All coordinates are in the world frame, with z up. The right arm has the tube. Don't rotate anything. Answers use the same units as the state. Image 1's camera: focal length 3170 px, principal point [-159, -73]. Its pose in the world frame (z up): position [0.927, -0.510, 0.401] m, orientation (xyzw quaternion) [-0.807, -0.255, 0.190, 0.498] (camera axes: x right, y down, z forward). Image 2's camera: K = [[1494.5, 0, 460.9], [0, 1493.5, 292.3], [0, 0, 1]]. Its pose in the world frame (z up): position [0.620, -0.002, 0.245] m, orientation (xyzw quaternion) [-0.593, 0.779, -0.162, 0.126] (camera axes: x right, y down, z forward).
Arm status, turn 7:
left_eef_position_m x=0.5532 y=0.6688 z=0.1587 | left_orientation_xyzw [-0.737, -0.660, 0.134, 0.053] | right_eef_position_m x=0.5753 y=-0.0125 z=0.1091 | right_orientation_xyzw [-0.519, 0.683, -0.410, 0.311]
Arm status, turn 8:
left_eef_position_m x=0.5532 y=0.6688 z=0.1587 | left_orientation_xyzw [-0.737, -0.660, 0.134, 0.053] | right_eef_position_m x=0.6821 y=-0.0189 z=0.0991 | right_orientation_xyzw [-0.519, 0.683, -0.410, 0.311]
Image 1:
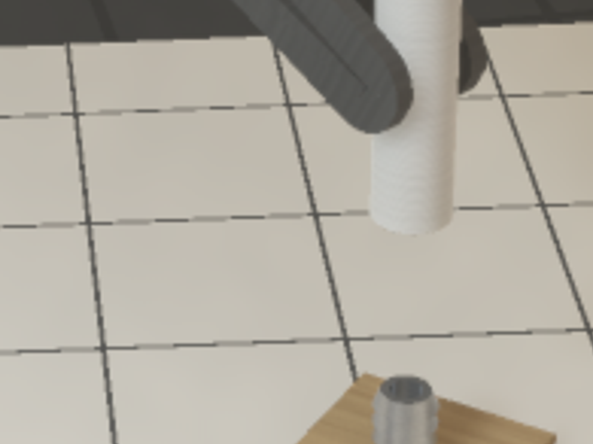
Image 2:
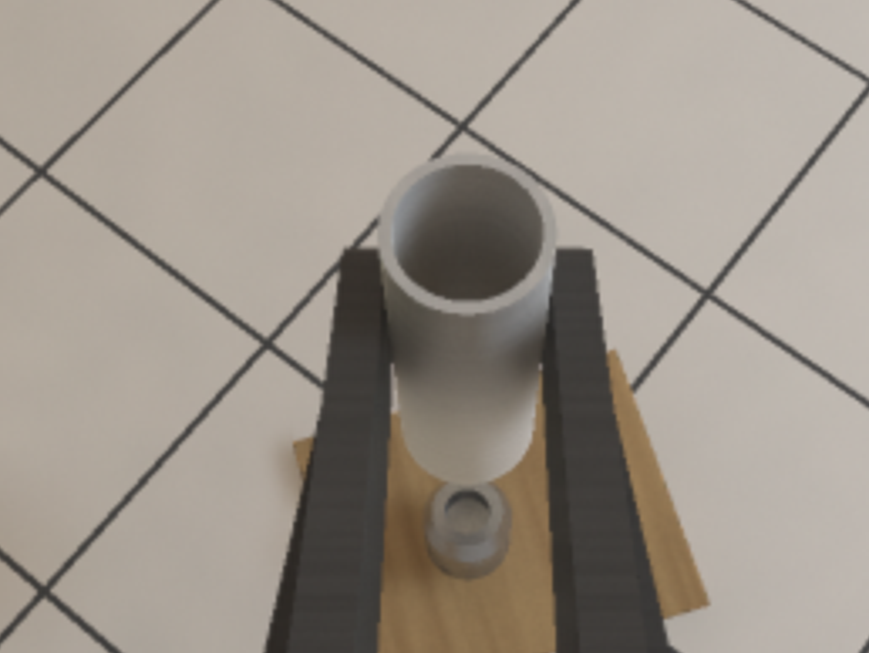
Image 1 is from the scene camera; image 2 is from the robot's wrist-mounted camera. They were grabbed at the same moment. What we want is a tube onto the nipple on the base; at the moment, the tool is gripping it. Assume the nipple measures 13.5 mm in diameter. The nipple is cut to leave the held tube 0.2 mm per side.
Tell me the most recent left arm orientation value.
[-0.737, -0.660, 0.134, 0.053]
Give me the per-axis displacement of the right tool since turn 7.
x=0.1068 y=-0.0064 z=-0.0100
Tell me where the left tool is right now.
x=0.5532 y=0.6688 z=0.1587
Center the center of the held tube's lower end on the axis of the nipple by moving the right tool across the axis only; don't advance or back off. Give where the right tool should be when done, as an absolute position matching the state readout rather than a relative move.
x=0.6822 y=-0.0189 z=0.0991
